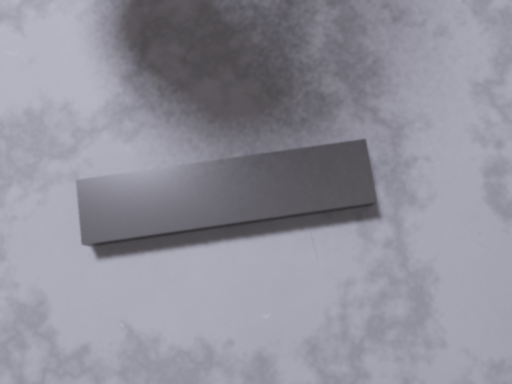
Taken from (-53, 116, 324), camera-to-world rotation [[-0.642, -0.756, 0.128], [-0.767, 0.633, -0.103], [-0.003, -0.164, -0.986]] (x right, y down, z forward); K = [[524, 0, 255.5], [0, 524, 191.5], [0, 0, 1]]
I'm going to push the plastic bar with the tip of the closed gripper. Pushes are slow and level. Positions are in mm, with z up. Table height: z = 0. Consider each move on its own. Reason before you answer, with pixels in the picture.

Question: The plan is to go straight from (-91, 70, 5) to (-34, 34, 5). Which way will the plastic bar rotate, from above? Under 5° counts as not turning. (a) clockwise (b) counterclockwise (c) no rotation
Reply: Center of mass: (226, 193)
Path: (357, 278) to (338, 168)
Looking along the push, its line passes 71 mm right of the center of mass.
Pushing on the right turns it counterclockwise.
Answer: b

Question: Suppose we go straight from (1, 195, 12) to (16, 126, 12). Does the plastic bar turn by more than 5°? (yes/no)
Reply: Center of mass: (226, 193)
Path: (94, 294) to (170, 200)
Looking along the push, its line passes 24 mm left of the center of mass.
Pushing on the left turns it clockwise.
Answer: yes
